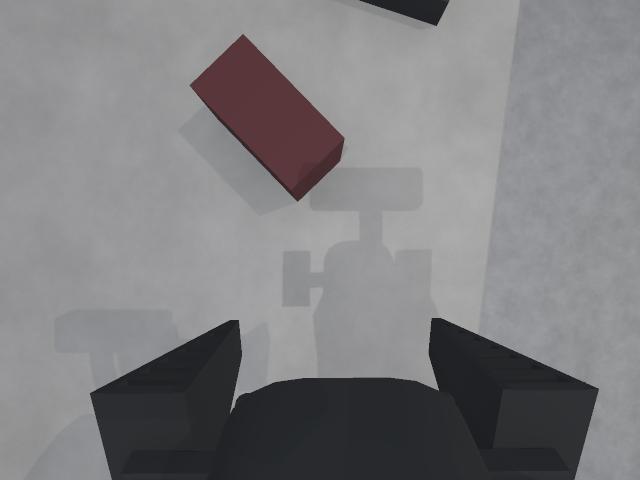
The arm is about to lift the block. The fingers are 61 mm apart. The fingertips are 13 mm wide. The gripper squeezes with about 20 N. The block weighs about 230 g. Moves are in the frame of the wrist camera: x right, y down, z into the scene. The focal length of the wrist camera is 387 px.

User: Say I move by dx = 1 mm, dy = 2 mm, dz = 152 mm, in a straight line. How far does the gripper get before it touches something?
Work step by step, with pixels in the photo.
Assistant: Path of the gripper's tip: (335, 337) to (328, 287)
Height above the table: 170 mm to 19 mm
Nothing is in the way.
Answer: All the way

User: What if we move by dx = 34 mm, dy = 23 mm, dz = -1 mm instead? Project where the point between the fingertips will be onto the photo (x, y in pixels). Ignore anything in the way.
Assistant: (442, 408)

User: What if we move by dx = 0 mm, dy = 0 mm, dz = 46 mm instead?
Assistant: (331, 310)
